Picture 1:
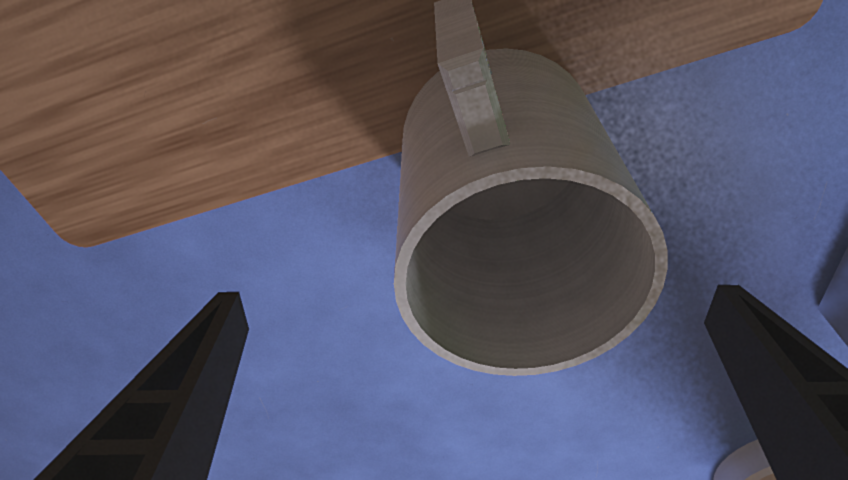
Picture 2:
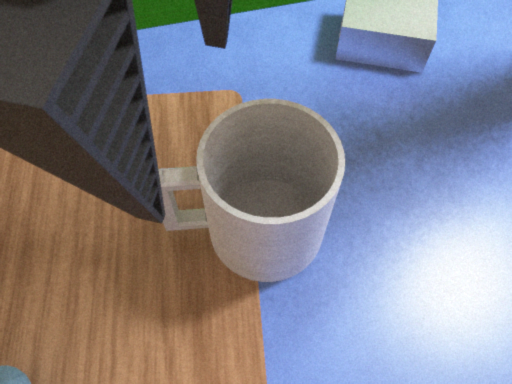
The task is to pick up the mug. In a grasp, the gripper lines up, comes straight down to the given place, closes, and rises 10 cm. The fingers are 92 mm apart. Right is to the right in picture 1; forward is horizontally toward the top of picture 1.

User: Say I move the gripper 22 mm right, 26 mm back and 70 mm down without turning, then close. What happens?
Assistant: It's held firmly, and lifts cleanly.
